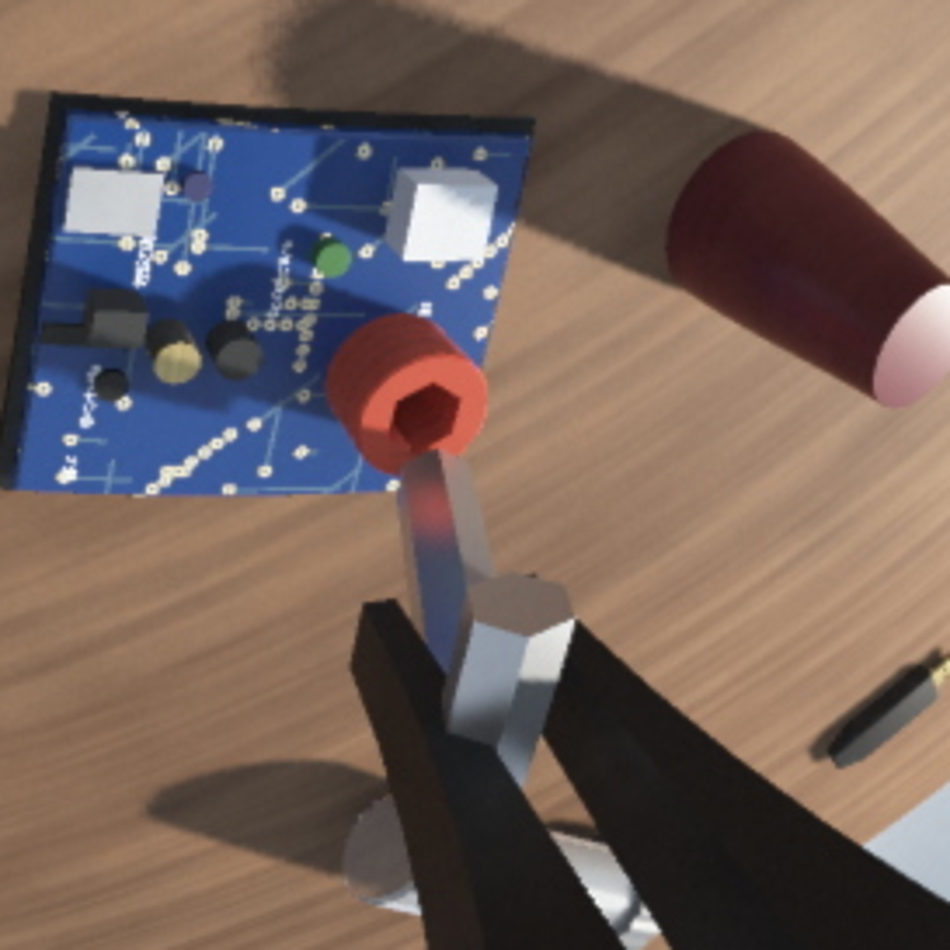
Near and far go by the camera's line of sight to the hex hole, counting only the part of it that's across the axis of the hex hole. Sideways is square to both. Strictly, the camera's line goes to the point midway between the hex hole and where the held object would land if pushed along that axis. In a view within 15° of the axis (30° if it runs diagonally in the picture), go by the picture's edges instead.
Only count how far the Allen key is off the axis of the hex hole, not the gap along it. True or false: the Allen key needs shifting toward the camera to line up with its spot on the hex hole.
True
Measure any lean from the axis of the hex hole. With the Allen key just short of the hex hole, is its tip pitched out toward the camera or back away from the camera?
Back away from the camera
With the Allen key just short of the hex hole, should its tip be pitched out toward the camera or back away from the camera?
Out toward the camera
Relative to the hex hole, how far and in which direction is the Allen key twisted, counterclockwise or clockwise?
It's twisted 5° counterclockwise.
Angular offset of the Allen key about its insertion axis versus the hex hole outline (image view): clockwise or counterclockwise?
counterclockwise
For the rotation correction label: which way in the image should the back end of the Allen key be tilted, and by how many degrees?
Right, 12°
